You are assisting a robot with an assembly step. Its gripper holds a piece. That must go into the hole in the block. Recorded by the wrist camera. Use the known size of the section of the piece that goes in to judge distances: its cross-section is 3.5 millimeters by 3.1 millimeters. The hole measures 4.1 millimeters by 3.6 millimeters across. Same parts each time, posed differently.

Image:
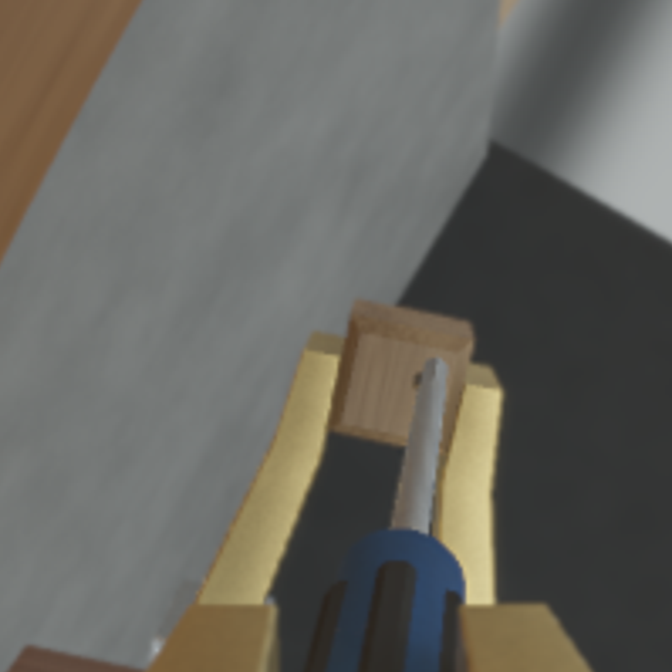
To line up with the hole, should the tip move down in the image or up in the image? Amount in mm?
Down, 8 mm
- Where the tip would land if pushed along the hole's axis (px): (432, 333)

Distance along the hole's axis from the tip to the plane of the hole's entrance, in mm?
Can't tell exactly from nearly end-on: roughly 13 to 33 mm. A side view would settle it.

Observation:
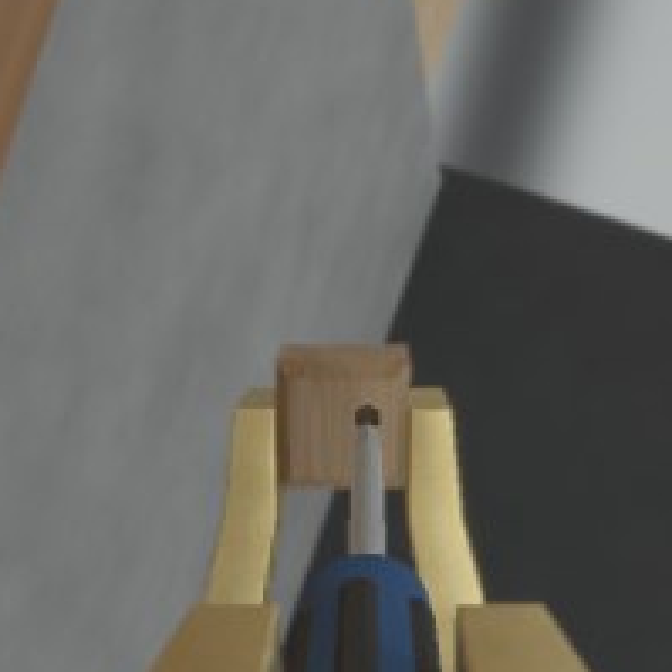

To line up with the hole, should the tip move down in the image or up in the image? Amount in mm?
0 mm
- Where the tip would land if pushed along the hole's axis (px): (367, 417)

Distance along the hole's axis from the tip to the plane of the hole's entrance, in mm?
Can't tell exactly from nearly end-on: roughly 1 to 19 mm. A side view would settle it.

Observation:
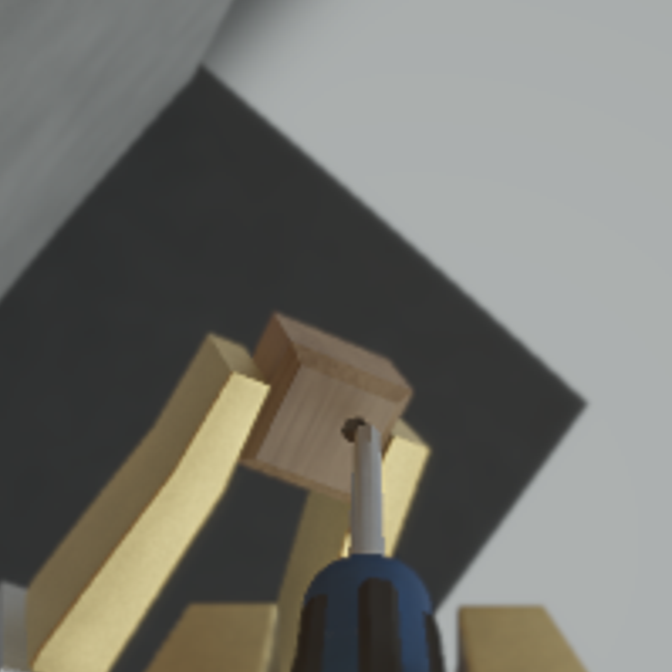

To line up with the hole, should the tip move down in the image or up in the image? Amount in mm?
Down, 1 mm
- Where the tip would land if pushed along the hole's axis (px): (358, 422)
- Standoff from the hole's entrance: 5 mm

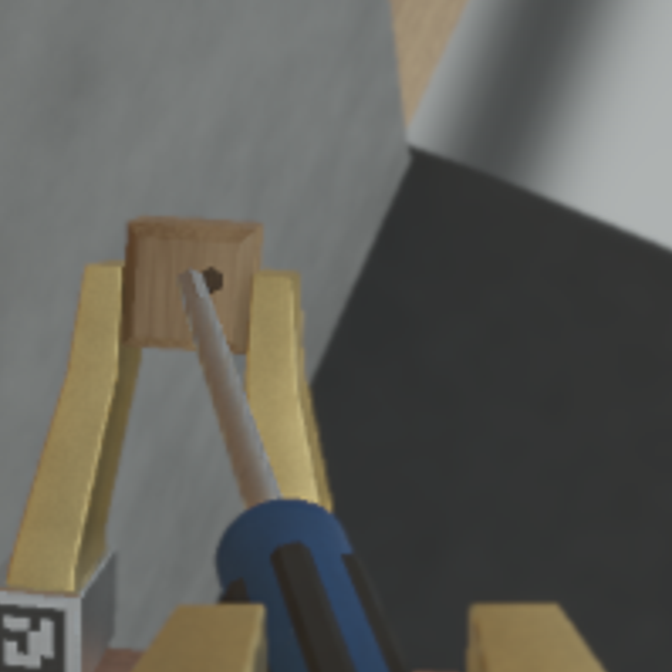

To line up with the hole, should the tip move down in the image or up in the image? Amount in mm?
Down, 3 mm
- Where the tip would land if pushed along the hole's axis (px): (213, 260)

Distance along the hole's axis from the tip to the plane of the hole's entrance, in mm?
Can't tell exactly from nearly end-on: roughly 14 to 33 mm. A side view would settle it.

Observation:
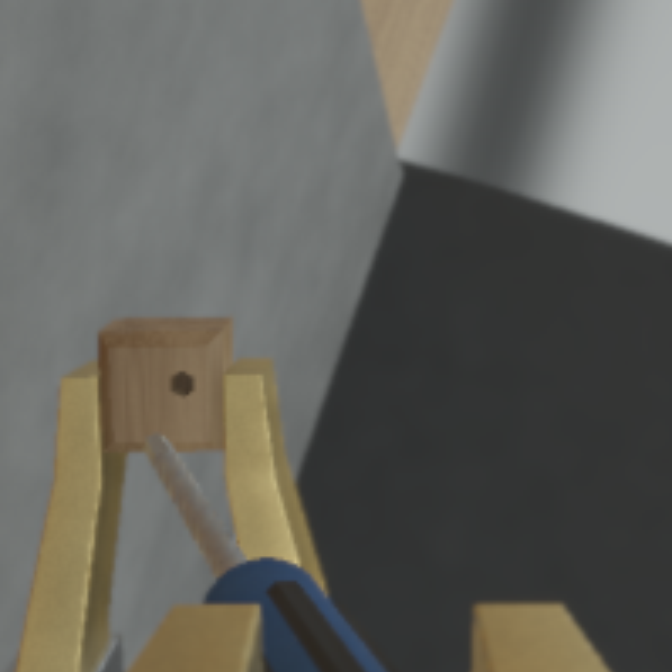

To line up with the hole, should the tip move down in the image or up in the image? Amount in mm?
Up, 3 mm
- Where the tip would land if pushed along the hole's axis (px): (181, 405)

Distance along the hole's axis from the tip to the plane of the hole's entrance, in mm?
Can't tell exactly from nearly end-on: roughly 13 to 33 mm. A side view would settle it.

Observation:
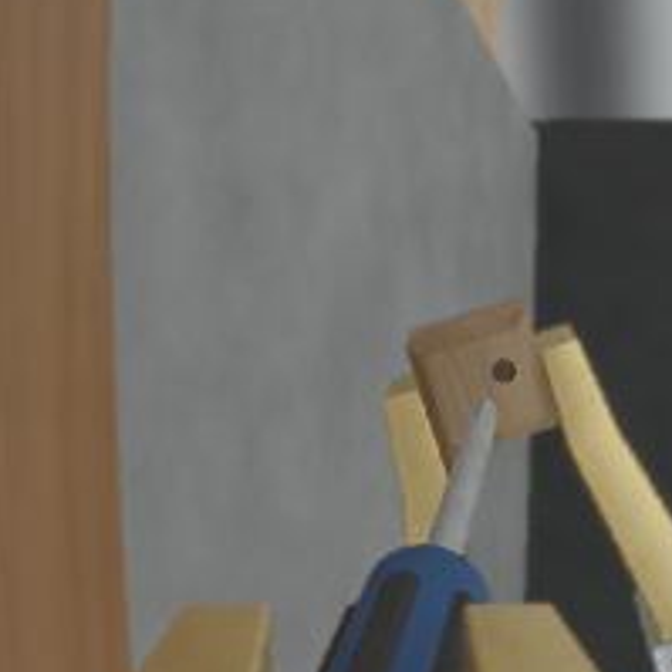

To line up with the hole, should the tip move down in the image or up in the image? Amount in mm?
Up, 1 mm
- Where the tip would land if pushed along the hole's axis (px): (483, 376)

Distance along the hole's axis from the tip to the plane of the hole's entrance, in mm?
Can't tell exactly from nearly end-on: roughly 12 to 31 mm. A side view would settle it.

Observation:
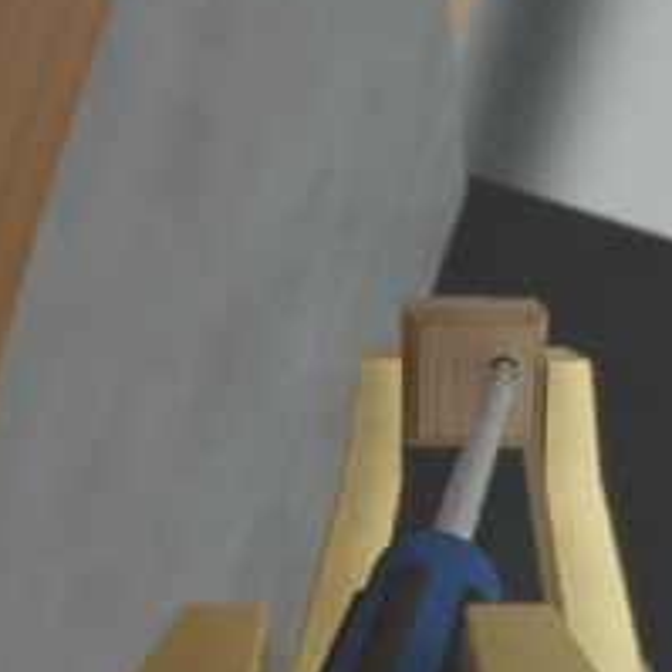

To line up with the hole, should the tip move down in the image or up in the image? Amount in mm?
0 mm
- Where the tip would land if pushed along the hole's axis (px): (502, 370)

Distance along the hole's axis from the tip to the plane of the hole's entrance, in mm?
Can't tell exactly from nearly end-on: roughly 0 to 10 mm. A side view would settle it.

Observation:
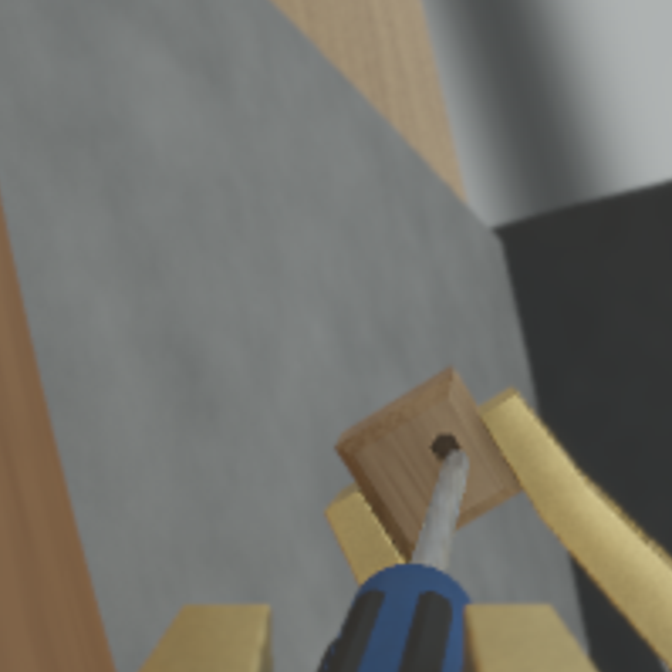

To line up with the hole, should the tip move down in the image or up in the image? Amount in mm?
Up, 2 mm
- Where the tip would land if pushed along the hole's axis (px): (456, 460)

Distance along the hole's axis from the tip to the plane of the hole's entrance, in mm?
Can't tell exactly from nearly end-on: roughly 0 to 9 mm. A side view would settle it.
